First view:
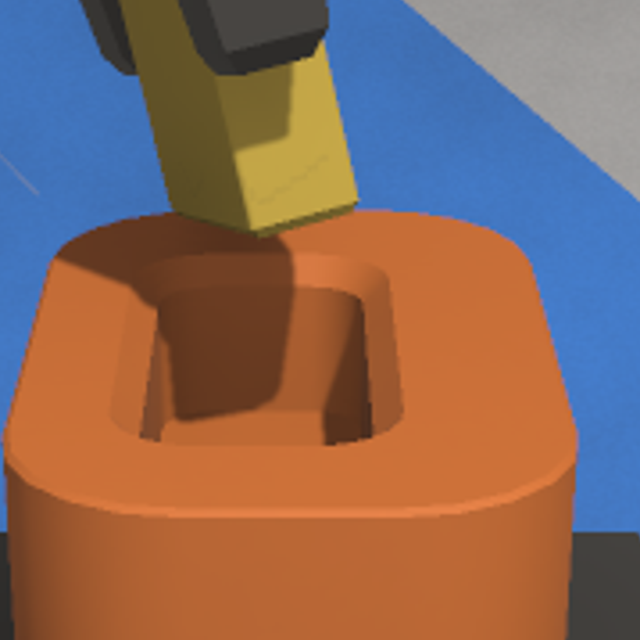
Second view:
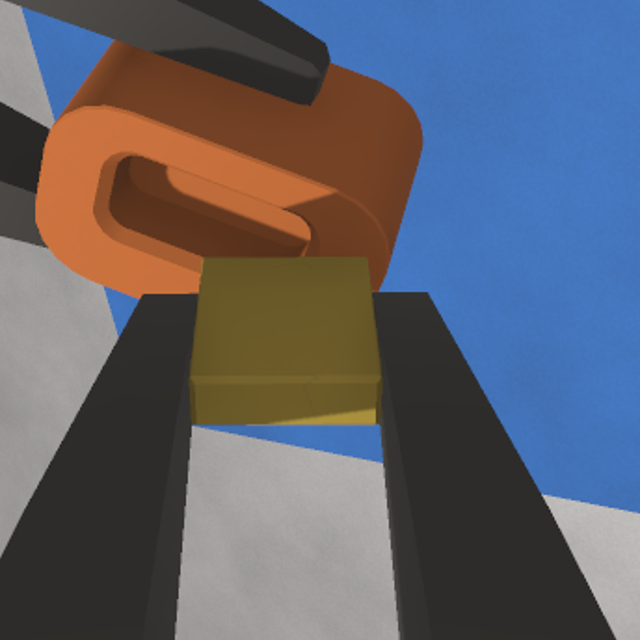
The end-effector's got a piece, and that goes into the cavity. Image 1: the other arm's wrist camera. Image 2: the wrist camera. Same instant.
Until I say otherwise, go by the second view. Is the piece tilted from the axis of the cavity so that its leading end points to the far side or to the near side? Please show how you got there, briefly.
Leading end at [285, 277]
20 mm back along its center line: [285, 380]
If it were straight, that would be at [236, 402]
The difference has a component of 33.7 px to the near side
At about 7.01 px/mm, that's 33.7 / 7.01 = 4.8 mm
Its tail end leans asin(4.8 / 20) = 14° that way, so its leading end points to the far side
Answer: far side
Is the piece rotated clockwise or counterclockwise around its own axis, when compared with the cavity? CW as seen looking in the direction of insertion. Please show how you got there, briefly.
Across its leading end, its midline runs from [207, 278] to [363, 277]
Matched to the cavity, that would run from [209, 257] to [359, 296]
So it's rolled about 17° counterclockwise
Answer: counterclockwise
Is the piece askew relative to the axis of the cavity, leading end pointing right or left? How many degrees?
10 degrees left
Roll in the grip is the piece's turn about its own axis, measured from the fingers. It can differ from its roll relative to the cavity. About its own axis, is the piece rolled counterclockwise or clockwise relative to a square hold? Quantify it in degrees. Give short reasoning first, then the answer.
Across its leading end, its midline runs from [207, 278] to [363, 277]
Square in the fingers, that would run from [207, 278] to [363, 277]
So it's rolled about 0°
Answer: 0 degrees
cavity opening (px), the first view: [258, 340]
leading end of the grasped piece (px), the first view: [261, 215]
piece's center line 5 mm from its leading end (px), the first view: [239, 120]
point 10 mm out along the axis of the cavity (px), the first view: [257, 139]
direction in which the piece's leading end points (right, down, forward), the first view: [0.23, 0.93, 0.29]
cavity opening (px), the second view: [204, 228]
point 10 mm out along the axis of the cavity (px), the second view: [177, 283]
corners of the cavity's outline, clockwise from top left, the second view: [116, 154], [314, 229], [288, 297], [100, 226]
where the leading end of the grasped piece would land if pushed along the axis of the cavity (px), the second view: [291, 261]
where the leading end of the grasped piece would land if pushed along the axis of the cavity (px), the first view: [262, 269]
